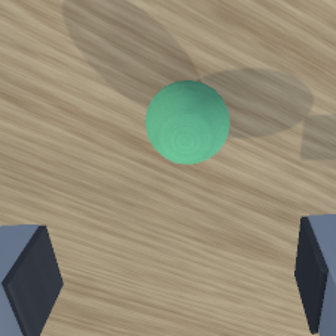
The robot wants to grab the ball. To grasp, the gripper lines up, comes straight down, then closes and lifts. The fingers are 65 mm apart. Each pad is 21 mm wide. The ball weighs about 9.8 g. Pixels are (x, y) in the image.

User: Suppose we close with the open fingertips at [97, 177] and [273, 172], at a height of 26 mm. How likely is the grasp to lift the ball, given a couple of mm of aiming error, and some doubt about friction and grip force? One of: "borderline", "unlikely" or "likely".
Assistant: unlikely
